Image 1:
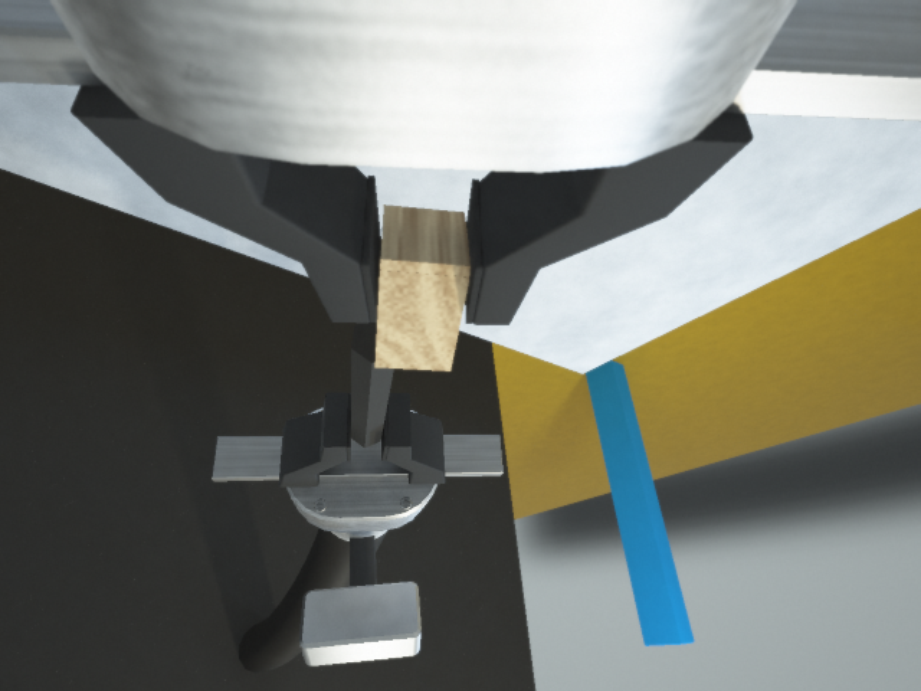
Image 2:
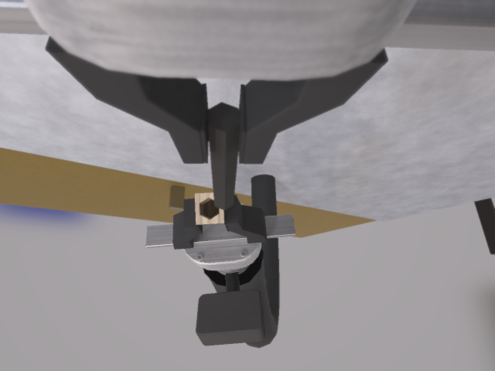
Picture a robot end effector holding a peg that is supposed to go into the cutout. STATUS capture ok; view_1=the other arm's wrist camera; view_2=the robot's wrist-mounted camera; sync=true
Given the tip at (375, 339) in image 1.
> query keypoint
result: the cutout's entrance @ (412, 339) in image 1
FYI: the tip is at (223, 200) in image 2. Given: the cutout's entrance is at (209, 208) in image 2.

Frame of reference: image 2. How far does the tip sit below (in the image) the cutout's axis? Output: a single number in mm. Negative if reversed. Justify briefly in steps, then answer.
Tip at (223, 200), cutout at (209, 208)
Gap along the axis ≈ 4.5 mm
Pushed straight in, it lands at (223, 200)
Its miss has a component of 7.5 px up in the image
Scale that way ≈ 1.76 px/mm
Offset = 7.5 / 1.76 = 4.3 mm
Answer: -4.3
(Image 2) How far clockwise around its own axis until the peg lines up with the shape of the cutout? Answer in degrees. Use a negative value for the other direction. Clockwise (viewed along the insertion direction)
+4
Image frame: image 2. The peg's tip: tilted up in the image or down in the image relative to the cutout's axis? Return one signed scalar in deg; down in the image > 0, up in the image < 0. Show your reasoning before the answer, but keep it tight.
Tip at (223, 200)
50 mm back along its center line: (223, 153)
If it were straight, that would be at (222, 193)
The difference has a component of 41.0 px up in the image
At about 2.59 px/mm, that's 41.0 / 2.59 = 15.8 mm
Its back end leans asin(15.8 / 50) = 18° that way, so its tip points down in the image
Answer: +18
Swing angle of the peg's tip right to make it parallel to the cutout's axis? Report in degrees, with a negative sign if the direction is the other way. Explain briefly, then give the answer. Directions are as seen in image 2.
Tip at (223, 200)
50 mm back along its center line: (223, 153)
If it were straight, that would be at (222, 193)
The difference has a component of 0.6 px right
At about 2.62 px/mm, that's 0.6 / 2.62 = 0.2 mm
Its back end leans asin(0.2 / 50) = 0° that way
Answer: 0
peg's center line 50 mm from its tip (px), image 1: (368, 410)
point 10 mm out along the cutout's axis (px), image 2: (208, 207)
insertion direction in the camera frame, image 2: [-0.06, 0.09, 0.99]
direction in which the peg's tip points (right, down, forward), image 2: [-0.06, 0.40, 0.91]
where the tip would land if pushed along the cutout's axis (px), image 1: (376, 325)
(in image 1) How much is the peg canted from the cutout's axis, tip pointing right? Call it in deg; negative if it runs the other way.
+2
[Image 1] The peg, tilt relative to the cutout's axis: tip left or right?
right
